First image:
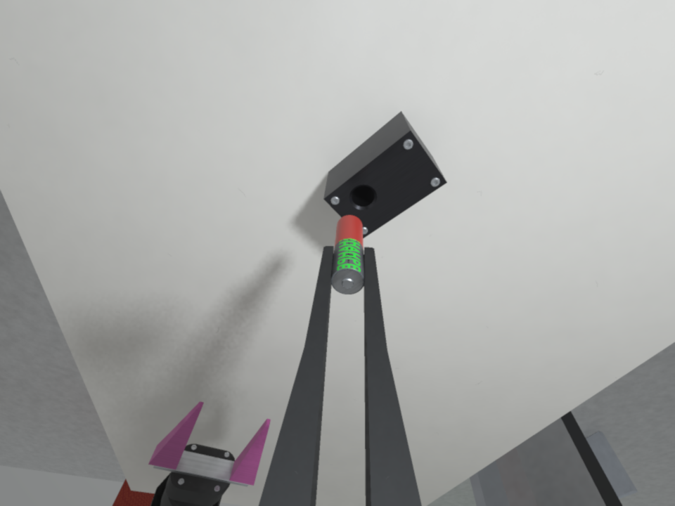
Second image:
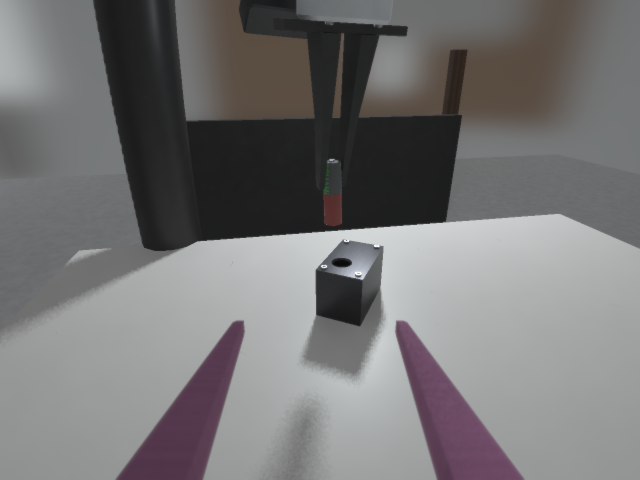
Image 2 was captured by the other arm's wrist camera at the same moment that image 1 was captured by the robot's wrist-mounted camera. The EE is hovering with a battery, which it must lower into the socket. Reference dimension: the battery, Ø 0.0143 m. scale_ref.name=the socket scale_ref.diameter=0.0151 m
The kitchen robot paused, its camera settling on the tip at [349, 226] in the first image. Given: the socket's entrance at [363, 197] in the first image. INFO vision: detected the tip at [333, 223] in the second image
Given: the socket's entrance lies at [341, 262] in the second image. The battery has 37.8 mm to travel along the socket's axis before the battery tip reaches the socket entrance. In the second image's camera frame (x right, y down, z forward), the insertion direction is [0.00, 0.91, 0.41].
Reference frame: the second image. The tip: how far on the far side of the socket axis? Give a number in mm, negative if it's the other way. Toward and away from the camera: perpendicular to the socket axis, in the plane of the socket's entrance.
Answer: -3.0

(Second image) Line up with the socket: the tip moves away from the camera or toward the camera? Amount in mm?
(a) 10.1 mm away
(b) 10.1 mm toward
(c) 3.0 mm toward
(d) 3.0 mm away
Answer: d

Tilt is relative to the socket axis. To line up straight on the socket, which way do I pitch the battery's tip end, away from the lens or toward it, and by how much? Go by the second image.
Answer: Away from the lens, 3°

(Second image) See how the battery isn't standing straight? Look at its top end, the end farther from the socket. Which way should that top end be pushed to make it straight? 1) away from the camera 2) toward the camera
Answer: 2

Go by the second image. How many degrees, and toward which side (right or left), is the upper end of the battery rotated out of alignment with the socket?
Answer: 2° to the left

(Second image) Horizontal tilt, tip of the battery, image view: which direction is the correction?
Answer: Left
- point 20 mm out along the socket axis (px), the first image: [363, 212]
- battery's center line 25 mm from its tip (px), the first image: [348, 250]
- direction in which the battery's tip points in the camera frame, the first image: [0.05, -0.55, 0.83]
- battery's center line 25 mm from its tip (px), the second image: [332, 193]
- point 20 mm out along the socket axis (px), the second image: [342, 241]
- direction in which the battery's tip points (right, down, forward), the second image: [0.03, 0.93, 0.36]
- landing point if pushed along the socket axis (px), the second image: [332, 263]
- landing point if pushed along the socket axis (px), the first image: [350, 195]

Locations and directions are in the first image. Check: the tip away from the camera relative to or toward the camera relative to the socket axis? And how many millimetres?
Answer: toward, 1.5 mm
